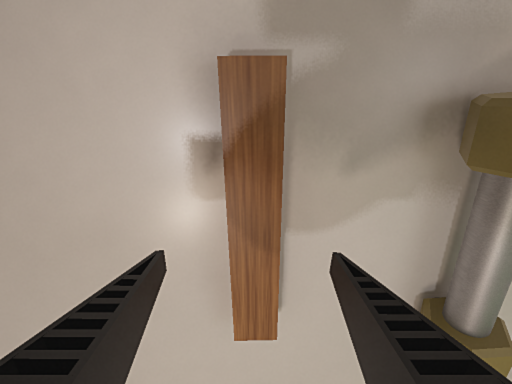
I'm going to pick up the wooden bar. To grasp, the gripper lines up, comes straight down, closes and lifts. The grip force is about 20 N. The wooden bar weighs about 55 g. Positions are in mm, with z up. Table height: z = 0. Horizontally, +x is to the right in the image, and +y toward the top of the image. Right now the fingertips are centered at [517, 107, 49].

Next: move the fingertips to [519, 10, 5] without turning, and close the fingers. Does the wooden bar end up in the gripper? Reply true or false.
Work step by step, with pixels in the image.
Open fingertips: [206, 331] and [300, 331]
Their height above the table: 5 mm
Way in: clear.
Between the pads: nothing. They close 6 mm to the side of it.
Answer: false

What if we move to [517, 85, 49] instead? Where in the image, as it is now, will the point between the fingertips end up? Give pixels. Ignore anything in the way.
[249, 302]

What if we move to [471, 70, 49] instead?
[150, 327]

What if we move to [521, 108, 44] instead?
[257, 252]

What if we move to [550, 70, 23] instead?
[308, 284]

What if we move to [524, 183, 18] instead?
[264, 61]

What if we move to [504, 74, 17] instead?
[227, 272]
